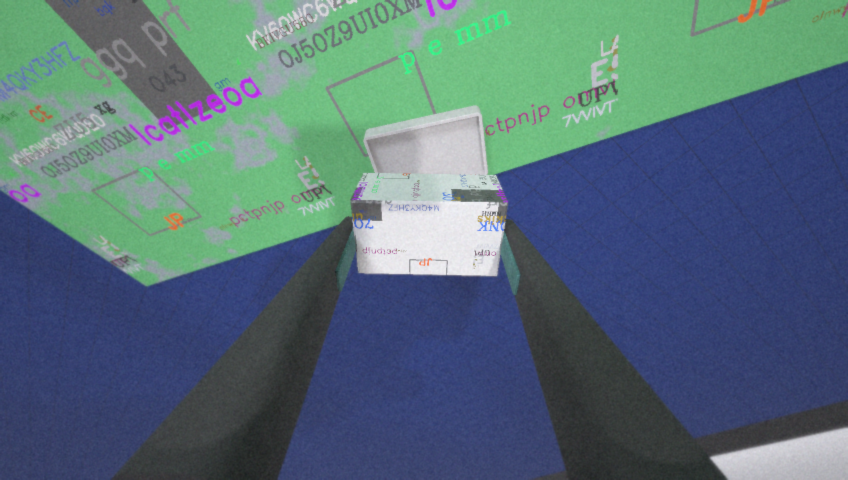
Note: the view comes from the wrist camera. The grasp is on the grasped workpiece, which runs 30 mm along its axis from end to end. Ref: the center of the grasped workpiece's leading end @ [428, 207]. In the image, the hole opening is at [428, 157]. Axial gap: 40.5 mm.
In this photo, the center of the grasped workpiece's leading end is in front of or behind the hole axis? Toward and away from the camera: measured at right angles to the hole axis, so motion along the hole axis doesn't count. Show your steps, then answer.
Leading end at [428, 207], hole at [428, 157]
Gap along the axis ≈ 40.5 mm
Pushed straight in, it lands at [427, 161]
Its miss has a component of 3.9 px away from the viewer
Scale that way ≈ 1.64 px/mm
Offset = 3.9 / 1.64 = 2.4 mm
Final answer: Behind
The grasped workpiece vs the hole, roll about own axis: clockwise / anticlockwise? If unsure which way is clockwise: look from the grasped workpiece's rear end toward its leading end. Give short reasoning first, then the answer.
Across its leading end, its midline runs from [368, 206] to [489, 208]
Matched to the hole, that would run from [371, 218] to [489, 196]
So it's rolled about 13° clockwise
Final answer: Clockwise
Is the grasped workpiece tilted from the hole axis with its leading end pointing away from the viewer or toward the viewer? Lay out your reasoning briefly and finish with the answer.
If it were straight, the grasped workpiece would be seen about 38° from end-on
It's seen about 26° from end-on
Its rear end leans 38 - 26 = 12° toward the viewer, so its leading end points away from the viewer
Final answer: Away
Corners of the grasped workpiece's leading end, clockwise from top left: [365, 173], [493, 176], [485, 238], [371, 235]
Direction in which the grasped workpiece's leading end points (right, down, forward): [0.02, -0.52, 0.85]
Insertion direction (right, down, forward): [-0.01, -0.69, 0.73]
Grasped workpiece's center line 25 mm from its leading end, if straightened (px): [430, 245]
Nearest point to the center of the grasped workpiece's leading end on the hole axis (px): [429, 203]
